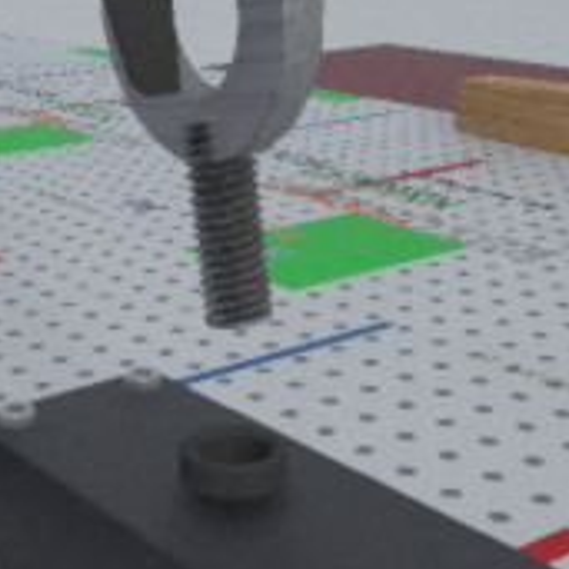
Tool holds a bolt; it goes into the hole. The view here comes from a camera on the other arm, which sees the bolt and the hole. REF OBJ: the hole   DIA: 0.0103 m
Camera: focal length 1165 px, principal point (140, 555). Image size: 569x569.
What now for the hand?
Swing the bolt's back end 8 degrees right and 4 degrees toward the camera, pivoting on its leading end. Shift the bolt 13.3 mm toward the camera. Then push it straight in.
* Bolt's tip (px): (239, 319)
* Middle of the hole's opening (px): (233, 445)
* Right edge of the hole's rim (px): (271, 445)
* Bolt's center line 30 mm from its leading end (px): (212, 93)
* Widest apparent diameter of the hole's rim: 75 px
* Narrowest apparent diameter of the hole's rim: 32 px
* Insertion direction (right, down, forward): [0.02, 0.86, 0.51]
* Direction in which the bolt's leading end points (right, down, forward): [0.15, 0.89, 0.43]
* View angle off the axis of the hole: 65 degrees
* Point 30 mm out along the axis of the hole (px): (238, 223)
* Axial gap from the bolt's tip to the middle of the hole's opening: 13.1 mm
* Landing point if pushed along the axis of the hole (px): (237, 406)
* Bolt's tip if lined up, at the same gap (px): (235, 353)
